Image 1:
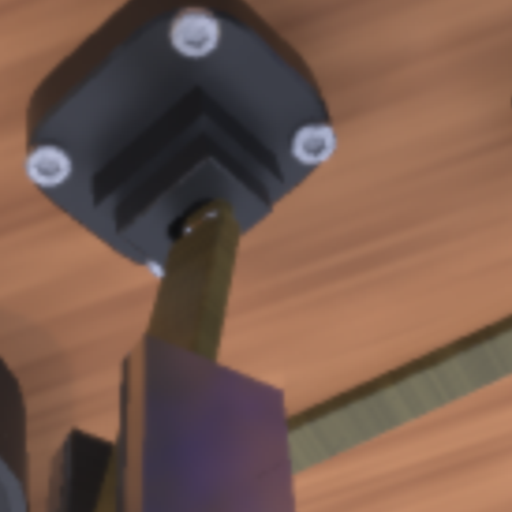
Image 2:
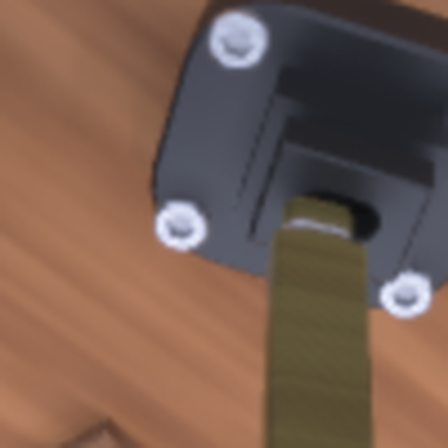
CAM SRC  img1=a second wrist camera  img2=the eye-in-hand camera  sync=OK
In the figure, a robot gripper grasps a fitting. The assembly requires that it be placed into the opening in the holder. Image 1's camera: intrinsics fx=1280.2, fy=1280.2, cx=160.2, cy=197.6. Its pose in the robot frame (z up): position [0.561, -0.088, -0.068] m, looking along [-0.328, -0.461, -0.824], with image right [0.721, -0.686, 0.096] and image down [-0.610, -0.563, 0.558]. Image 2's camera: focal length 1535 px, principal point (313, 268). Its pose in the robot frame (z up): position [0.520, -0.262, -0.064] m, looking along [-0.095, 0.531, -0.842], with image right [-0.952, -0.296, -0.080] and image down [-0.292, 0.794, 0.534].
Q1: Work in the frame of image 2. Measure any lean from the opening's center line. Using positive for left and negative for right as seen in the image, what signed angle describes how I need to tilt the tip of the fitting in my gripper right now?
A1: -6°
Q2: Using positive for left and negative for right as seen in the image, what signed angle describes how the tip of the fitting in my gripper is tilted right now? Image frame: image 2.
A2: 6°
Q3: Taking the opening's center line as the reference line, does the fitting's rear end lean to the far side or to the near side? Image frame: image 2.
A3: Far side
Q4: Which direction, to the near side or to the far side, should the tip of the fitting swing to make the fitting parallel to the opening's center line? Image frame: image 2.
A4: Far side
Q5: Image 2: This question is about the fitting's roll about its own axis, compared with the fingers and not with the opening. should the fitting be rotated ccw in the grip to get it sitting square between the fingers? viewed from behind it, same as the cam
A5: yes
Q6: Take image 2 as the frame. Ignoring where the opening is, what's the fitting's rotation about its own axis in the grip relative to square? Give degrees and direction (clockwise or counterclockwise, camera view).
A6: 18° clockwise
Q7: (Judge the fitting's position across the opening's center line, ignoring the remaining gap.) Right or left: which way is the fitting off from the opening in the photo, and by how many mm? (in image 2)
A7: Left, 2.5 mm
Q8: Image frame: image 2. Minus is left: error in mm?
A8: -2.5 mm
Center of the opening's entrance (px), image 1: (195, 223)
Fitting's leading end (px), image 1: (210, 216)
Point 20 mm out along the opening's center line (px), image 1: (214, 314)
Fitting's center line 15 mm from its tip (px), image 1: (196, 277)
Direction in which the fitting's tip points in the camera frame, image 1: [0.16, -0.51, 0.85]
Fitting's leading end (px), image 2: (317, 212)
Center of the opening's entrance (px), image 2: (338, 216)
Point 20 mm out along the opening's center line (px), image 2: (325, 316)
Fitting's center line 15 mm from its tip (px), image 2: (317, 312)
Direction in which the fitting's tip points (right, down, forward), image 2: [0.00, -0.72, 0.69]
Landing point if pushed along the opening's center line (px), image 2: (317, 208)
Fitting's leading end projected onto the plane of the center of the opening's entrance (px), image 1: (209, 213)
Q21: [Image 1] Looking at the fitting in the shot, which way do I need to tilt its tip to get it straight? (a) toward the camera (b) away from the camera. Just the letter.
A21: a
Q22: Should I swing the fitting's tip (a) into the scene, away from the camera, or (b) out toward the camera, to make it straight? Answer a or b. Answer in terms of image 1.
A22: b
